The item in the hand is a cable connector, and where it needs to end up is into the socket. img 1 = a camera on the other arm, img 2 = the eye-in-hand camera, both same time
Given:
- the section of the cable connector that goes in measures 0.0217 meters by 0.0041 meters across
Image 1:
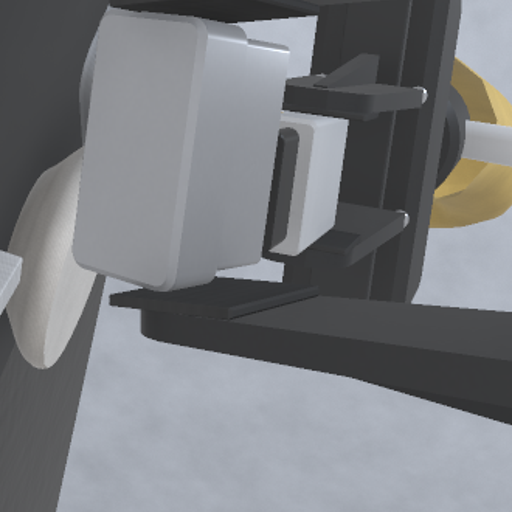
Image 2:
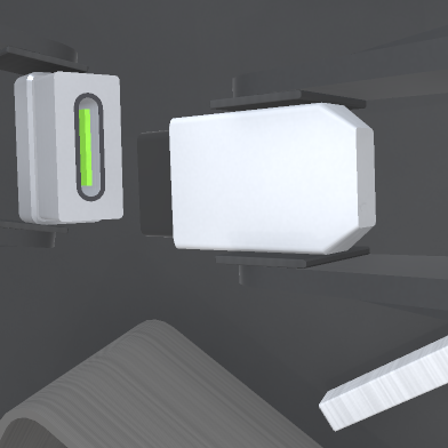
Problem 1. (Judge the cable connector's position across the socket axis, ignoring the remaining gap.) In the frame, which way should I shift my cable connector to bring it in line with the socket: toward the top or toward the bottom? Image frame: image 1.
top
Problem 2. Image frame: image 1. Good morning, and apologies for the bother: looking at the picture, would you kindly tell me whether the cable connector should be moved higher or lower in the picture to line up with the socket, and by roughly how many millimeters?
Higher, by 7.4 mm
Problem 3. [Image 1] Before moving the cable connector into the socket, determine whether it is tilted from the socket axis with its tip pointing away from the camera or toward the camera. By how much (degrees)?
Toward, 17°
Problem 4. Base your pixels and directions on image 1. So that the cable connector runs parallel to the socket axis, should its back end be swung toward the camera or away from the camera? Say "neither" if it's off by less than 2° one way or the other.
Toward
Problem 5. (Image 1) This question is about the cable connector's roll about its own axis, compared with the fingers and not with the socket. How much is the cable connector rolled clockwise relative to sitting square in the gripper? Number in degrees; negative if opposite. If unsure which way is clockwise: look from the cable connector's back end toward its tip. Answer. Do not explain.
0
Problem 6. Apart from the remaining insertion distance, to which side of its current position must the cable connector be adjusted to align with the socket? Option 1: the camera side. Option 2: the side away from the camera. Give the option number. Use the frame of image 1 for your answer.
1
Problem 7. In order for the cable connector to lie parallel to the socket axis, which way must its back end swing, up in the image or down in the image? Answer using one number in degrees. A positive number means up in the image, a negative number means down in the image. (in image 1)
-5
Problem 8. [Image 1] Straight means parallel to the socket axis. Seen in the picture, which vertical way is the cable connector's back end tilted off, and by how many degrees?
Up, 5°
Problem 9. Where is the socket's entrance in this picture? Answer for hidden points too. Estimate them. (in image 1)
[232, 148]
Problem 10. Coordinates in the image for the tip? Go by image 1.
[266, 192]
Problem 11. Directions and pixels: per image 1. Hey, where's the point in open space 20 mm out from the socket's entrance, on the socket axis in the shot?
[297, 149]
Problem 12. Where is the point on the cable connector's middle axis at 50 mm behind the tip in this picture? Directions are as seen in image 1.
[323, 167]
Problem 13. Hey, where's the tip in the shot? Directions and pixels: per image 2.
[145, 184]
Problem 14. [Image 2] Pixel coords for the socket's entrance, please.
[89, 147]
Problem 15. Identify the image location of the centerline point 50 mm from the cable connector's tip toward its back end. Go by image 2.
[355, 178]
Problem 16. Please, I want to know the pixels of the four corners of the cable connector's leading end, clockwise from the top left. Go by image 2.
[135, 133], [150, 134], [154, 234], [139, 236]
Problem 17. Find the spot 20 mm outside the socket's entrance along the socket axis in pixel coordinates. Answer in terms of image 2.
[128, 144]
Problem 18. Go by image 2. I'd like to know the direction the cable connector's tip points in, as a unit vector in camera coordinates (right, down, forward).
[-0.81, 0.00, 0.58]
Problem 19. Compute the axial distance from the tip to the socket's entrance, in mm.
18.7 mm
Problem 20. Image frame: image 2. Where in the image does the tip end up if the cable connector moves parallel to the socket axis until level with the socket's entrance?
[108, 183]
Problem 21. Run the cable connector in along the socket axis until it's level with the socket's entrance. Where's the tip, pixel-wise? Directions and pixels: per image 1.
[203, 197]
